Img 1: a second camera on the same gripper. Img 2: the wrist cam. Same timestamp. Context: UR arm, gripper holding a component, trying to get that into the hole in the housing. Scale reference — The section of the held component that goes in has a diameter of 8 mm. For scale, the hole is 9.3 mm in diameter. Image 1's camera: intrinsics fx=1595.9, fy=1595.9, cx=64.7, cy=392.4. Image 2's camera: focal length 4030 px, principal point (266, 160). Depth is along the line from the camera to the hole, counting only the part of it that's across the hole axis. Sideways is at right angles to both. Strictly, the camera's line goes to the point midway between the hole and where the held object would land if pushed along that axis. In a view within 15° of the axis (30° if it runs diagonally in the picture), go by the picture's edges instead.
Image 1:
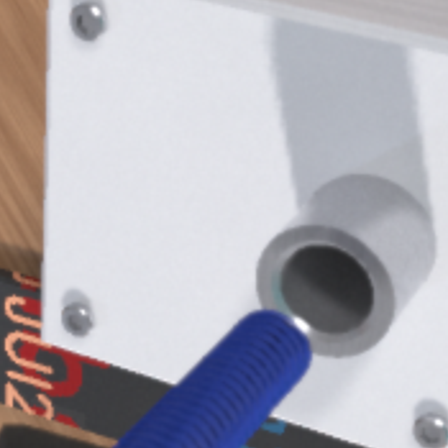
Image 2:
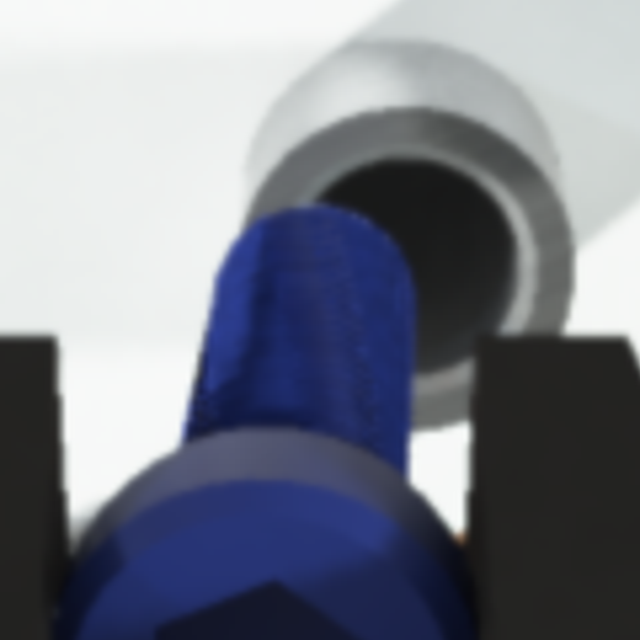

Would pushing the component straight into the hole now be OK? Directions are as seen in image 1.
Not yet. Tilt the component's back end 2.1 deg right, pivoting on its tip. Shift the component 4 mm closer to the camera. Then push it straight in.

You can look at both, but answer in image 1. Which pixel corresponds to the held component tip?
(274, 345)

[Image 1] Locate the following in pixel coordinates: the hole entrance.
(323, 292)

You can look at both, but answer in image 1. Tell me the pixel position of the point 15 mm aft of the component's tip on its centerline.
(197, 427)

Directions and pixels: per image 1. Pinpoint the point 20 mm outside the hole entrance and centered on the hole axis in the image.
(235, 399)

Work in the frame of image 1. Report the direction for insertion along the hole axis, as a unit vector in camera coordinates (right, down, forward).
[0.49, -0.49, 0.73]

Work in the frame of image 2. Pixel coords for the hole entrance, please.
(405, 272)

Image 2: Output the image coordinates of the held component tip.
(314, 301)

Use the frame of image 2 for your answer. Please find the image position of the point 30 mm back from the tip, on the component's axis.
(282, 539)

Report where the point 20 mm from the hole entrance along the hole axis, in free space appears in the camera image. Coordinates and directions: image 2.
(413, 430)

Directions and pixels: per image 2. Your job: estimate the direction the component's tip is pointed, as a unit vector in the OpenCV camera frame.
[0.04, -0.21, 0.98]

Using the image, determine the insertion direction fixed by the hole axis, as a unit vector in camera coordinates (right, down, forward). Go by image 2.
[0.02, -0.25, 0.97]

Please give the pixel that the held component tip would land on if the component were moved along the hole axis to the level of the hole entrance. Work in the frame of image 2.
(315, 256)

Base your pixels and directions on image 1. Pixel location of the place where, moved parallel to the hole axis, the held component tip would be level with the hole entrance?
(299, 314)
